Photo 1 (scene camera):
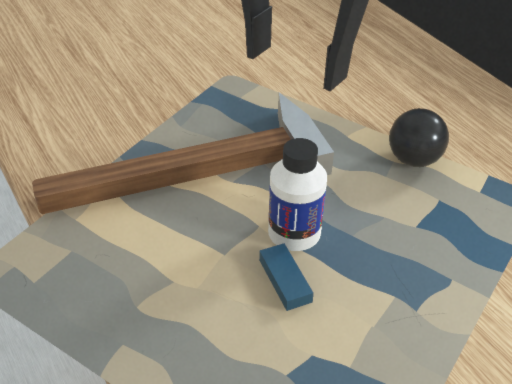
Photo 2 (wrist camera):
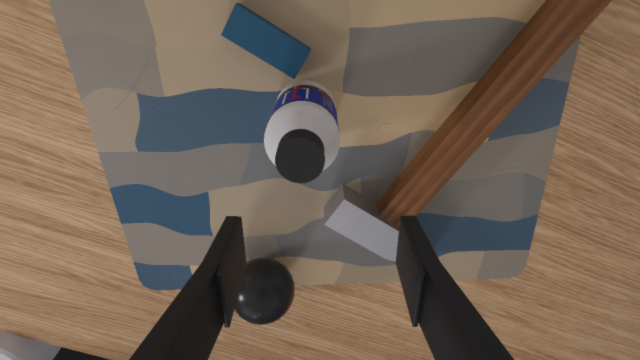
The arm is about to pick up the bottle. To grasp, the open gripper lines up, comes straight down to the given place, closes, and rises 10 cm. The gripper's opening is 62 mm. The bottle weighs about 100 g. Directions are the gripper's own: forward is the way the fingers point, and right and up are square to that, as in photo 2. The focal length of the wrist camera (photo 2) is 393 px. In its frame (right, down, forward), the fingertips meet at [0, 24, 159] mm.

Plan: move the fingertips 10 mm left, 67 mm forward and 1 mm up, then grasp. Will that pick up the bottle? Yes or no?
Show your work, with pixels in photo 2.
Open fingertips: [247, 167] and [358, 167]
Their height above the table: 99 mm
Way in: clear.
Between the pads: nothing. They close 3 mm short of it.
Answer: No

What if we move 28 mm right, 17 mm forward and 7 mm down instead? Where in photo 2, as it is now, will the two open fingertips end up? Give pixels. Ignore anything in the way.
[313, 231] and [451, 231]

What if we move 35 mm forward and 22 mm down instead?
[260, 235] and [381, 235]
